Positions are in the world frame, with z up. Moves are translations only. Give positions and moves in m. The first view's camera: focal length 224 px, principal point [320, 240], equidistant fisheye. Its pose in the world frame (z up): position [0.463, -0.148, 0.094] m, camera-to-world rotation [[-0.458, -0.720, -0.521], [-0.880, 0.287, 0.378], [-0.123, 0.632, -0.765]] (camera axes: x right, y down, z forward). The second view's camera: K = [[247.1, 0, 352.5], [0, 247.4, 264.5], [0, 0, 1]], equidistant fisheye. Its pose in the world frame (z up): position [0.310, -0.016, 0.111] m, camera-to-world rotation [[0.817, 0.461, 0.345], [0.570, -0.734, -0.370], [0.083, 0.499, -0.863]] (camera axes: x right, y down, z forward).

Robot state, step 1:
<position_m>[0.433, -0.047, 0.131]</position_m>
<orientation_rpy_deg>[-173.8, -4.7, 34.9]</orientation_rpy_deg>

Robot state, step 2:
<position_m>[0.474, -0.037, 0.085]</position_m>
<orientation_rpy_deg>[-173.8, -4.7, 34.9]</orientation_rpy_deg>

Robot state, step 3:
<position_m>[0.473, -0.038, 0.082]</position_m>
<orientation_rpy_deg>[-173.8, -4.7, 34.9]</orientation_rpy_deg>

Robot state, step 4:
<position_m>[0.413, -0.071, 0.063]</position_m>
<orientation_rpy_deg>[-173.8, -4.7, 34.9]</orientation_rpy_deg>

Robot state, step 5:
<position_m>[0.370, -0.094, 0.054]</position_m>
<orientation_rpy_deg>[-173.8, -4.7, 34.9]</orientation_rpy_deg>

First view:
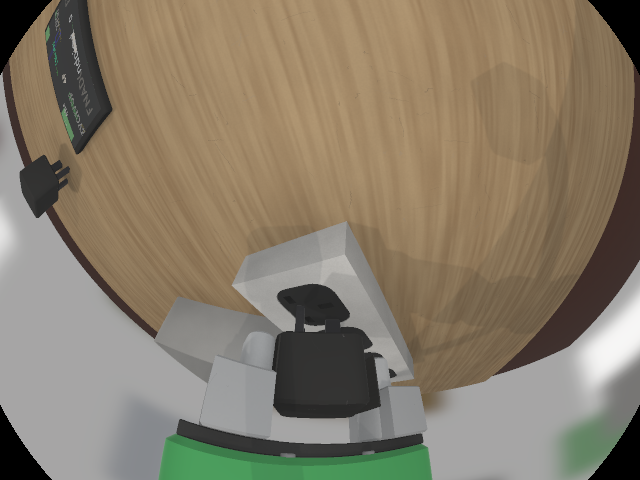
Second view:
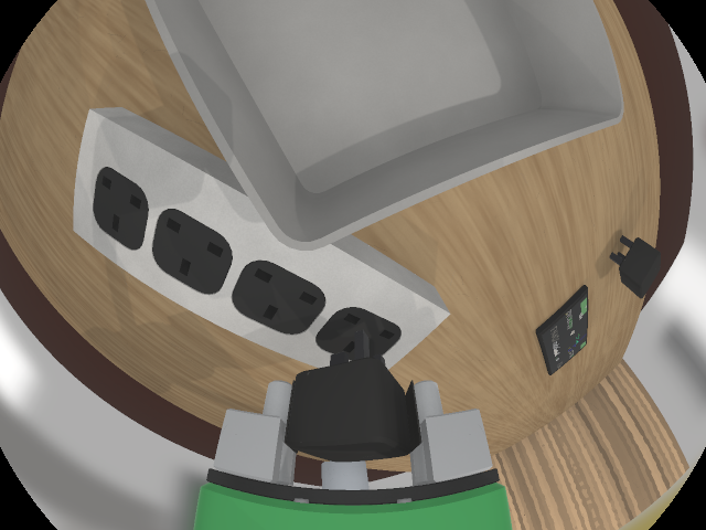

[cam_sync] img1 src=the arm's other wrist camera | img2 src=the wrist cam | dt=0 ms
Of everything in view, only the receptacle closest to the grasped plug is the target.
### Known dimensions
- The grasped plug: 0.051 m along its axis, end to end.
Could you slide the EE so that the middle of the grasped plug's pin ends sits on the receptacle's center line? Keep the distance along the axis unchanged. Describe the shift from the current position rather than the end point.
[0.003, 0.003, 0.000]
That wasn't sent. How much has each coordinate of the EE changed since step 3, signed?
[-0.103, -0.056, -0.028]
